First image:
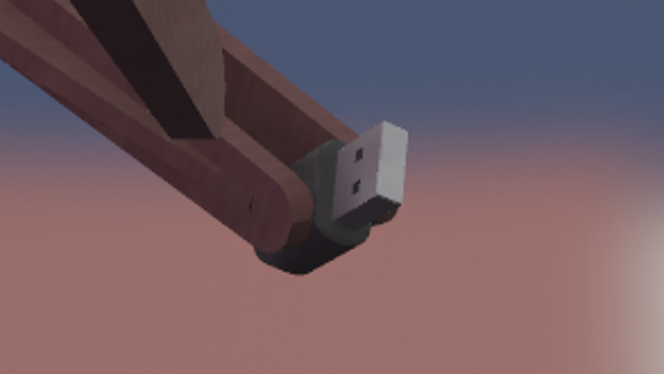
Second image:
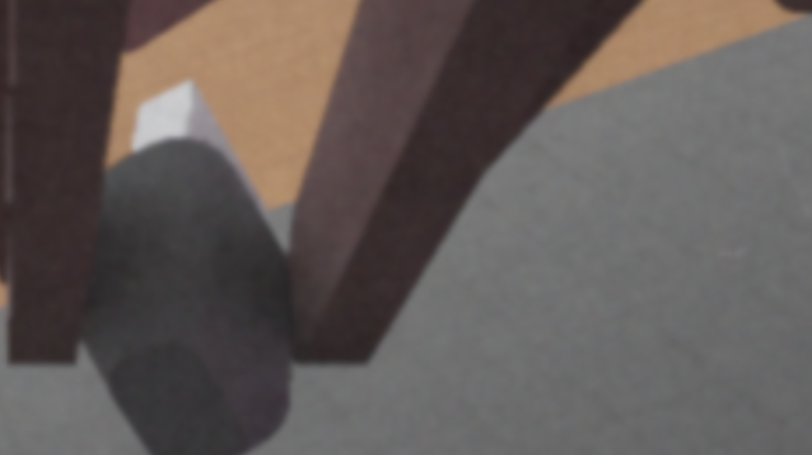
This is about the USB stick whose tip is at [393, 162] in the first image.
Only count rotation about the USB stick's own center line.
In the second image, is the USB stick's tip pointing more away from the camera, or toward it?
away
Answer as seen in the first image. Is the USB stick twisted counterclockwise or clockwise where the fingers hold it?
clockwise
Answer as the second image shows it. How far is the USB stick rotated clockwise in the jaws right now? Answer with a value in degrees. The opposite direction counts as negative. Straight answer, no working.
-32.4
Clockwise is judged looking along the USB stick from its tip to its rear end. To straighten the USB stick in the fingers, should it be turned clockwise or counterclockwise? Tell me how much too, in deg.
32.4° counterclockwise
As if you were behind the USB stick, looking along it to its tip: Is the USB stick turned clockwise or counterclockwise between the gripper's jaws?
counterclockwise
